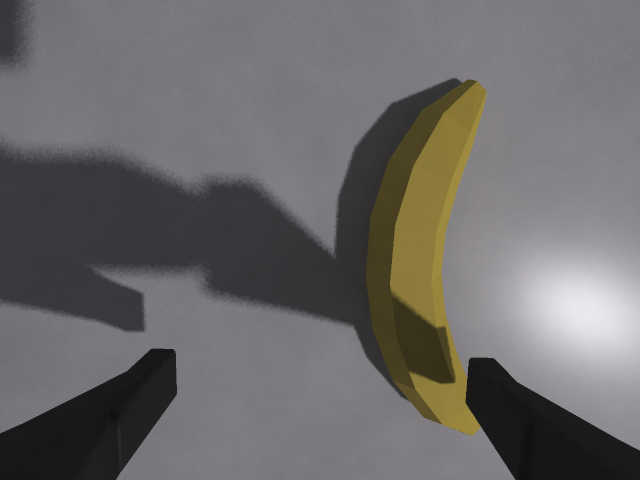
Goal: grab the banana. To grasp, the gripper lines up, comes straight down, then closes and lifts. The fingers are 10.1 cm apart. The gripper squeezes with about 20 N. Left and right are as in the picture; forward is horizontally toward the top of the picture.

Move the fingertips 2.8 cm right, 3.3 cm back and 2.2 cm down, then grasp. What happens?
It slips out of the fingers as they lift.

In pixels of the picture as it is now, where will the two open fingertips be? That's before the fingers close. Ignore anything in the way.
[267, 421] and [511, 429]

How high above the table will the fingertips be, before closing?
1.1 cm
